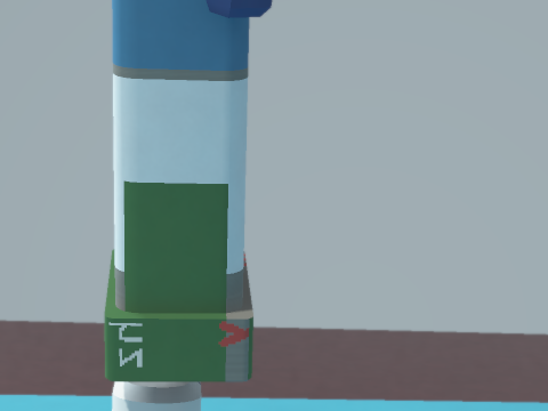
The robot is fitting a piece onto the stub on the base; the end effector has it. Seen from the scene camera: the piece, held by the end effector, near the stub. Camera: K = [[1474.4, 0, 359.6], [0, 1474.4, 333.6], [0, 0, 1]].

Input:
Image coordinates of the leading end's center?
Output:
(178, 341)
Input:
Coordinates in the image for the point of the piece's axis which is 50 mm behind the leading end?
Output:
(180, 13)
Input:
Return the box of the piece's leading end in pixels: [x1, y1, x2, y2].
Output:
[104, 305, 252, 382]
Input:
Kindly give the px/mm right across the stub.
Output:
6.5
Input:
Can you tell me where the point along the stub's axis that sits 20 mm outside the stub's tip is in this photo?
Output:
(163, 246)
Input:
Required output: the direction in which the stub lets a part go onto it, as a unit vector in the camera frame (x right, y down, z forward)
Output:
[-0.06, 0.98, 0.17]
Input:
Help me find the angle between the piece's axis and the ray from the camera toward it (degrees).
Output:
68 degrees
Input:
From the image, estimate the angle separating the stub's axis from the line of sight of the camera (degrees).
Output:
79 degrees
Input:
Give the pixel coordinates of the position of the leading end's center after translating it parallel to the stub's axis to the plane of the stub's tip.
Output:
(177, 377)
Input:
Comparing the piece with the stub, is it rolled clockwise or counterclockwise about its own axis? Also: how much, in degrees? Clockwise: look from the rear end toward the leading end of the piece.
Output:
0 degrees
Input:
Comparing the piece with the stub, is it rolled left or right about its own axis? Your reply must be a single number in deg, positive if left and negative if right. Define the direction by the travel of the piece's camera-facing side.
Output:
0
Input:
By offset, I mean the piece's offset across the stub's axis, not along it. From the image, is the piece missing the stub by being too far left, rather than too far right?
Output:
No
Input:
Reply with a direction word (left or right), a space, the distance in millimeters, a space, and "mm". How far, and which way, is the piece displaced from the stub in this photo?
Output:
right 2.9 mm
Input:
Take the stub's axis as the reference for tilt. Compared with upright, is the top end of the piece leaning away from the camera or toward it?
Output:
toward
